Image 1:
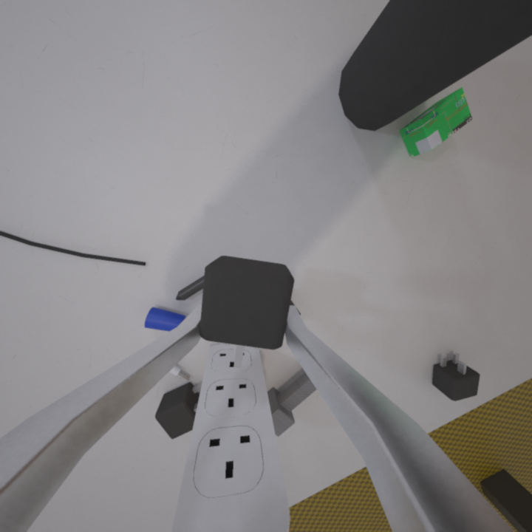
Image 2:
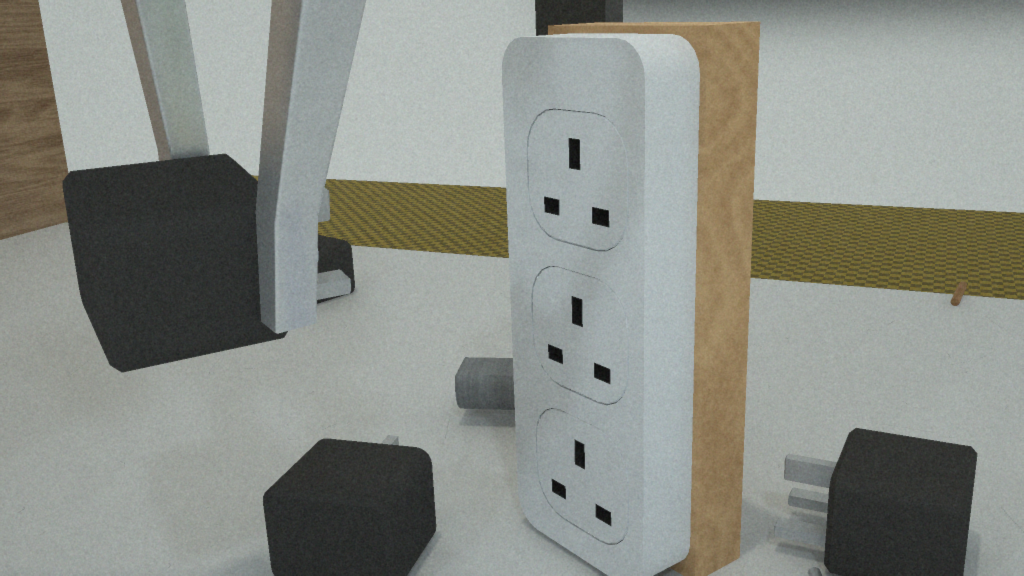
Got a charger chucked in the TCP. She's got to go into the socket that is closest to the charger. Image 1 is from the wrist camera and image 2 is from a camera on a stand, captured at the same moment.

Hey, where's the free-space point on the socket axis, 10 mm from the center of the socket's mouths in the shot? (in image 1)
[229, 444]
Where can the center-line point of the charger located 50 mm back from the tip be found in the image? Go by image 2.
[120, 264]
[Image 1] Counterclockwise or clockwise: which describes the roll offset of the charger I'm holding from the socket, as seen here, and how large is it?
Clockwise, 8°.
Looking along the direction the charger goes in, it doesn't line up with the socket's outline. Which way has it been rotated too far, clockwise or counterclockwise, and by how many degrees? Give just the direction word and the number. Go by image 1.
clockwise 8
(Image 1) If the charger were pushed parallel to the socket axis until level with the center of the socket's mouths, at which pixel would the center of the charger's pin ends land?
[238, 450]
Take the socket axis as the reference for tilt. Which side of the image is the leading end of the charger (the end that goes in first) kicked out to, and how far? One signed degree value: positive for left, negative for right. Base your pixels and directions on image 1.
6°
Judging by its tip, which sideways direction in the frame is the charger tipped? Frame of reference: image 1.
Left
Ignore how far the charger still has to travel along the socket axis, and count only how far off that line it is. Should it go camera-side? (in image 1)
Yes.
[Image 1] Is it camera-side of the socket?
No.
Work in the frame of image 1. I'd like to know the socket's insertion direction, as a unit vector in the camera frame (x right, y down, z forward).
[-0.04, 0.97, 0.23]
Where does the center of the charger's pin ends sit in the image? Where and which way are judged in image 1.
[239, 355]
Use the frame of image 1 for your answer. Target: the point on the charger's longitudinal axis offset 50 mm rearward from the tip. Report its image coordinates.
[250, 277]
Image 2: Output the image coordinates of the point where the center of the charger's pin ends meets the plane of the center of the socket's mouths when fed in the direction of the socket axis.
[562, 186]
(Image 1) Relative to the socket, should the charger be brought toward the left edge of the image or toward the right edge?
It should be brought toward the left edge.
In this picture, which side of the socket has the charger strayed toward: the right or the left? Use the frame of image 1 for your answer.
It has strayed toward the right.
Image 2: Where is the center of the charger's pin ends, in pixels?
[328, 230]
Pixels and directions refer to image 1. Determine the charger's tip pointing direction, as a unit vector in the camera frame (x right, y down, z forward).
[-0.14, 0.97, 0.21]
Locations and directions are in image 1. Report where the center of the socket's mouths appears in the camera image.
[229, 455]
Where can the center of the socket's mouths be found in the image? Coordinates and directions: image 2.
[574, 179]
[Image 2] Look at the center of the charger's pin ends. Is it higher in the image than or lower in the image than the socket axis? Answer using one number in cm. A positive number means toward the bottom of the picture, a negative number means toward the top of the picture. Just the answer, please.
+0.14
